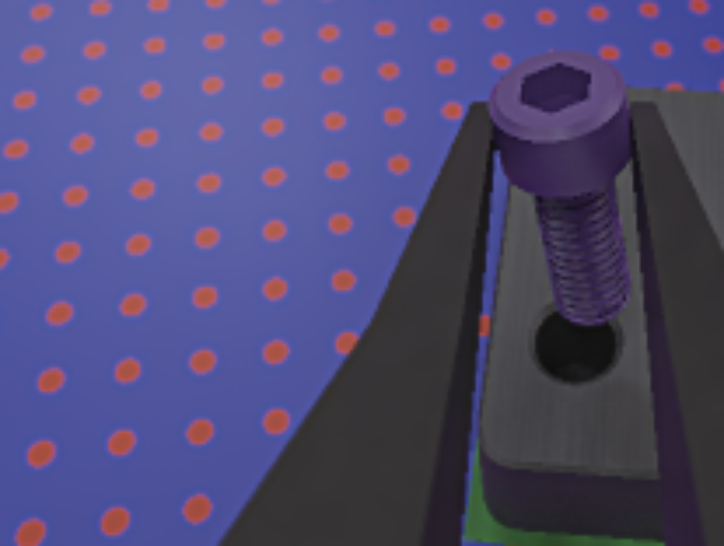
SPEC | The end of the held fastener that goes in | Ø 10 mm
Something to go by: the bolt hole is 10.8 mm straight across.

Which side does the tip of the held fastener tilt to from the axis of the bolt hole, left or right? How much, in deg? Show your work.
Tip at [593, 295]
30 mm back along its center line: [558, 107]
If it were straight, that would be at [597, 144]
The difference has a component of 39.8 px left
At about 9.06 px/mm, that's 39.8 / 9.06 = 4.4 mm
Its back end leans asin(4.4 / 30) = 8° that way, so its tip points right
=> Right, 8°
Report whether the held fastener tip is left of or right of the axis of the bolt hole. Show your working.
Tip at [593, 295], bolt hole at [575, 339]
Gap along the axis ≈ 11.6 mm
Pushed straight in, it lands at [591, 343]
Its miss has a component of 16.0 px right
Scale that way ≈ 7.64 px/mm
Offset = 16.0 / 7.64 = 2.1 mm
=> Right
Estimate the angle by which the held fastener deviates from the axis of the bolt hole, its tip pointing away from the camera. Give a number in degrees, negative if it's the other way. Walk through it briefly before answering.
If it were straight, the held fastener would be seen about 31° from end-on
It's seen about 43° from end-on
Its back end leans 43 - 31 = 12° farther from the camera, so its tip points closer to the camera
=> -12
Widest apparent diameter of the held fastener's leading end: 77 px
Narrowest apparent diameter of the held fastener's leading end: 59 px
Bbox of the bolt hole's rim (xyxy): [534, 302, 616, 379]
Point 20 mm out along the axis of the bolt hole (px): [576, 253]
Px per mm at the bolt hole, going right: 7.6
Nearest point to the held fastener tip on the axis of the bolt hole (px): [576, 291]
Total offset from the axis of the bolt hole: 2.1 mm
